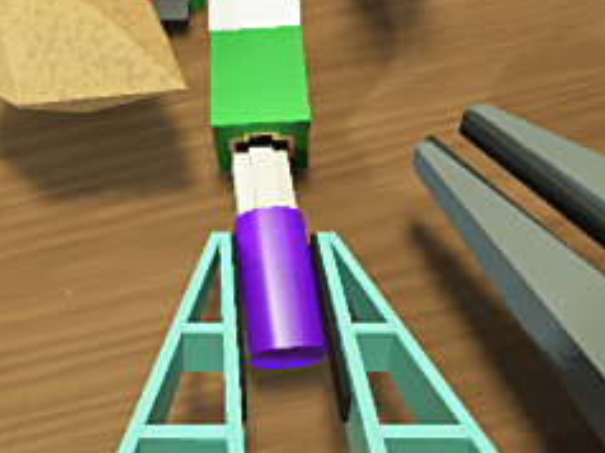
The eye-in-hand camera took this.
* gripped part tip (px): x=258, y=160
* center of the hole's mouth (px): x=262, y=148
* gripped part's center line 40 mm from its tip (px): x=285, y=341
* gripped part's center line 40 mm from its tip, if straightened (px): x=267, y=342
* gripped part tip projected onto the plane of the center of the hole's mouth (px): x=258, y=151
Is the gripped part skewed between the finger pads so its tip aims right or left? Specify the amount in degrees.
left, 4°
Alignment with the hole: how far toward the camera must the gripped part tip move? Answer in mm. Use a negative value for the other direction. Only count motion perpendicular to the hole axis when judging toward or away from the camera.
+1
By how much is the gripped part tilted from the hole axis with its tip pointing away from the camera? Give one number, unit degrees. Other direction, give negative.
+1
